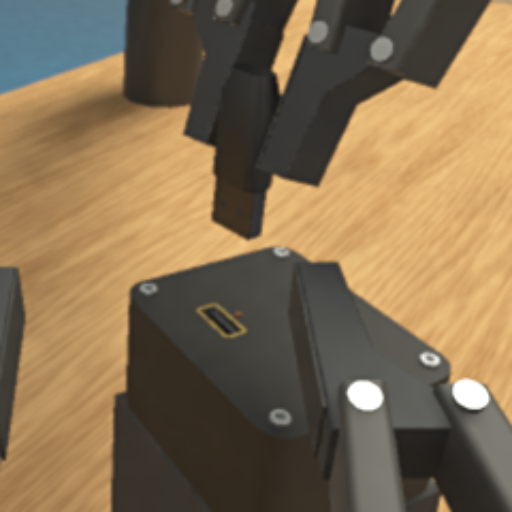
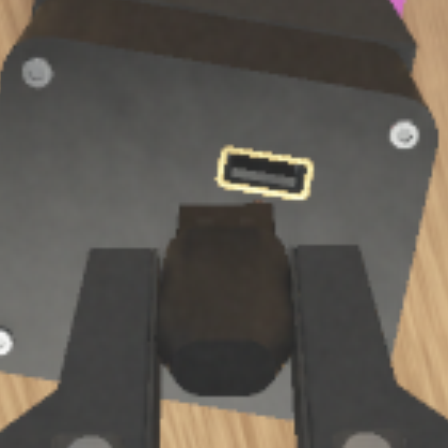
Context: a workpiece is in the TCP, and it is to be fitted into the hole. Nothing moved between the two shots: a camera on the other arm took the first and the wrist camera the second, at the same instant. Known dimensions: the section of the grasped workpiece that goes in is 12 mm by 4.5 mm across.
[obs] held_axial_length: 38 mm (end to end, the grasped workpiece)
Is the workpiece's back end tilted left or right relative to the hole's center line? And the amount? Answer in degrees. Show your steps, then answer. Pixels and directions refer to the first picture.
Tip at [235, 228]
30 mm back along its center line: [250, 104]
If it were straight, that would be at [246, 104]
The difference has a component of 4.2 px right
At about 4.7 px/mm, that's 4.2 / 4.7 = 0.9 mm
Its back end leans asin(0.9 / 30) = 2° that way, so its tip points left
Final answer: 2° right
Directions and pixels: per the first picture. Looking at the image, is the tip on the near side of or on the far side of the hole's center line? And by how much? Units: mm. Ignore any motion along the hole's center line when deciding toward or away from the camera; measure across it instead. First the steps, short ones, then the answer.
The first picture: tip at [235, 228], hole at [221, 320]
The second picture: tip at [226, 219], hole at [264, 173]
Let g be the gap along the axis, d the offset away from the first picture's camera, and s the offset to the right in the first picture
s ≈ 1.6 mm
In the first picture it looks 20.6 mm out along the axis: 0.83 g + 0.56 d = 20.6
In the second picture it looks -5.4 mm across the axis (right is positive): 0.61 d - 0.79 s = -5.4
Solving: g = 29.4 mm, d = -6.8 mm
Final answer: 6.8 mm to the near side
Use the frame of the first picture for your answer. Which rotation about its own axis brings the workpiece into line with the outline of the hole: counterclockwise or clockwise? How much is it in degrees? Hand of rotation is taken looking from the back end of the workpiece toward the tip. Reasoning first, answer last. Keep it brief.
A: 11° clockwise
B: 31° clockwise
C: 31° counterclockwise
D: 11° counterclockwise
Across its tip, its midline runs from [216, 218] to [255, 239]
Matched to the hole, that would run from [220, 217] to [251, 240]
So it's rolled about 11° counterclockwise
Final answer: A
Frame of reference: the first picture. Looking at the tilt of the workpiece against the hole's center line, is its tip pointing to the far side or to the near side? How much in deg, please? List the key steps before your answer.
Tip at [235, 228]
30 mm back along its center line: [250, 104]
If it were straight, that would be at [246, 104]
The difference has a component of 1.0 px to the far side
At about 1.56 px/mm, that's 1.0 / 1.56 = 0.6 mm
Its back end leans asin(0.6 / 30) = 1° that way, so its tip points to the near side
Final answer: 1° to the near side
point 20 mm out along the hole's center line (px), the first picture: [226, 249]
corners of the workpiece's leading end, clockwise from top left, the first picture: [210, 221], [223, 216], [261, 236], [248, 242]
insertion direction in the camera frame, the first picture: [-0.03, 0.93, 0.37]
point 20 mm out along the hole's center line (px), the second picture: [269, 222]
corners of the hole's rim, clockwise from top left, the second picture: [227, 151], [308, 165], [302, 195], [221, 181]
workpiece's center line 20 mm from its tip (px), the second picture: [225, 289]
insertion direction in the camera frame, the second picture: [0.03, -0.22, 0.97]
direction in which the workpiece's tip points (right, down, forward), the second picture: [0.04, -0.26, 0.97]
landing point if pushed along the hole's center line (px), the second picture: [226, 148]
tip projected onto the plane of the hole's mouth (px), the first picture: [226, 337]
